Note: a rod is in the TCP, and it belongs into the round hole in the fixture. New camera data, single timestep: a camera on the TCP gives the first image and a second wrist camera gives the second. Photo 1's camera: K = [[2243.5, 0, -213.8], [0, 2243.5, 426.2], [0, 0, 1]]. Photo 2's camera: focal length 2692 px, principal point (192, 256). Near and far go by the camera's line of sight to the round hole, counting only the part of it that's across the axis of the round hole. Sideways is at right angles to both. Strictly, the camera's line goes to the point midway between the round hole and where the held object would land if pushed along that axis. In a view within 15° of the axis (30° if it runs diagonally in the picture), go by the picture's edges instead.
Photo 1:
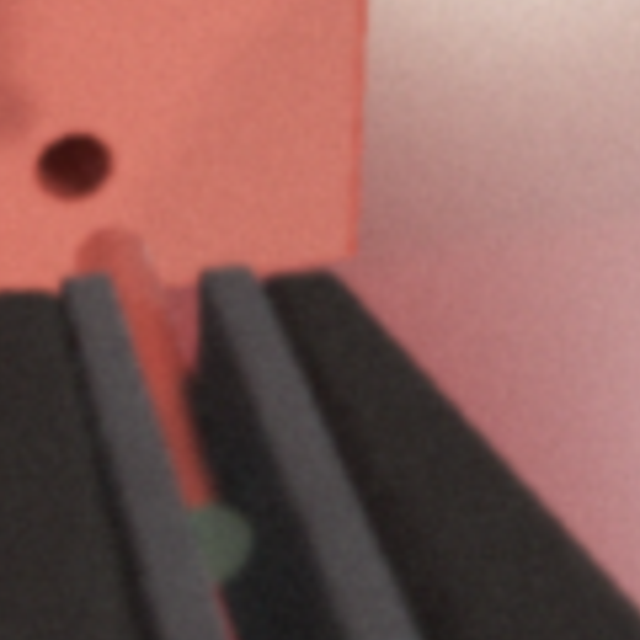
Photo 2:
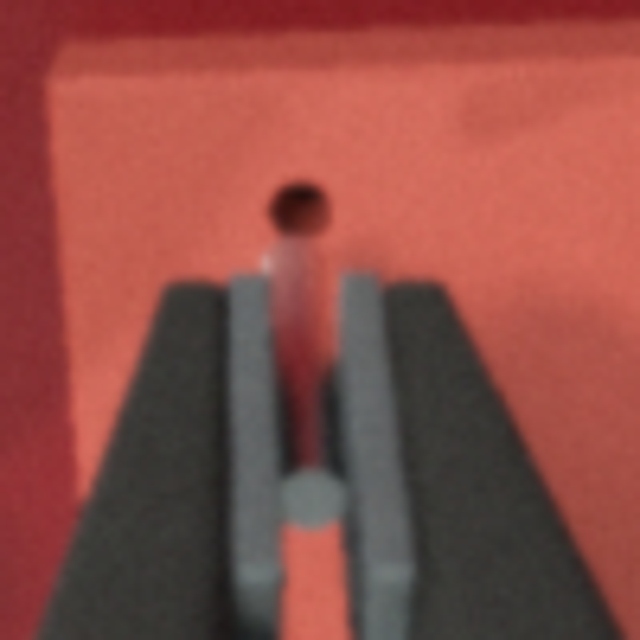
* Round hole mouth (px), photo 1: (73, 168)
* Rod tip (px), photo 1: (111, 261)
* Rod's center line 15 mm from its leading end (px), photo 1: (156, 399)
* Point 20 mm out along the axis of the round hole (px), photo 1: (156, 377)
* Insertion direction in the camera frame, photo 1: [-0.10, -0.61, 0.79]
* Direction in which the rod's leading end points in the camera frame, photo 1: [-0.01, -0.50, 0.87]
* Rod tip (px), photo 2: (294, 262)
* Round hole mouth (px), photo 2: (301, 212)
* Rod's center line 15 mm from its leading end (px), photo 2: (302, 383)
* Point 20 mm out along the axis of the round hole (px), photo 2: (287, 322)
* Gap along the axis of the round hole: 10 mm
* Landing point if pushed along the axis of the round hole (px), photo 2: (300, 212)
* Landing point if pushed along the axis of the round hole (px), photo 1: (74, 167)
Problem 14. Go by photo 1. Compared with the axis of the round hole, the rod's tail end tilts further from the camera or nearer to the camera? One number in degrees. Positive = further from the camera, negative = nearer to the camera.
-9
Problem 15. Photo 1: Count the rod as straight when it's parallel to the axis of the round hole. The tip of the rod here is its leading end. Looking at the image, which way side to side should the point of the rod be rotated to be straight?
Left
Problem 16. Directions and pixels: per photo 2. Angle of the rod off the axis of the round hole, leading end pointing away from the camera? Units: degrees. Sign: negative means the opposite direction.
-7
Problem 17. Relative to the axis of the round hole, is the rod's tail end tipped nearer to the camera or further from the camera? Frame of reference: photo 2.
Further
